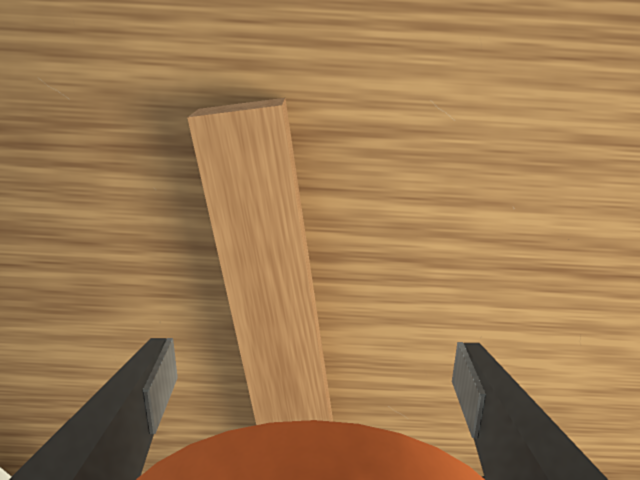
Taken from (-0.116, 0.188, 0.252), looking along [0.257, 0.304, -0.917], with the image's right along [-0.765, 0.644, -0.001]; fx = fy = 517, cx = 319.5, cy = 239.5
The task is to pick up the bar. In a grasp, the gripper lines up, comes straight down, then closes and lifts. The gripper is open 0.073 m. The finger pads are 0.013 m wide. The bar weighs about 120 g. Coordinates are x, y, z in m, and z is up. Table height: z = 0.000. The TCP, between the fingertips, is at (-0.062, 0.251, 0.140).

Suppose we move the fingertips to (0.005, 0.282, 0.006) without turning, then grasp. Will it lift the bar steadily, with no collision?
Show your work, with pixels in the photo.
Open fingertips: (196, 310) and (328, 312)
Their height above the table: 0.006 m
Way in: clear.
The fingers overlap it by 0.017 m from their tips.
Width at the pads: 0.043 m
Once gripped, the pads press on it about 5° from head-on.
Weight: about 120 g
Center of mass: (275, 310), 0.005 m horizontally from the middle of where it's gripped
The pads can hold that.
Answer: Yes.

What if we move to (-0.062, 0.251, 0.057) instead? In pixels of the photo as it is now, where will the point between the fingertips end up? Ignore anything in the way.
(317, 236)

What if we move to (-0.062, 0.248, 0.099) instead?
(310, 279)

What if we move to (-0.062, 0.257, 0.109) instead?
(327, 312)

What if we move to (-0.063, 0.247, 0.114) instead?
(311, 298)
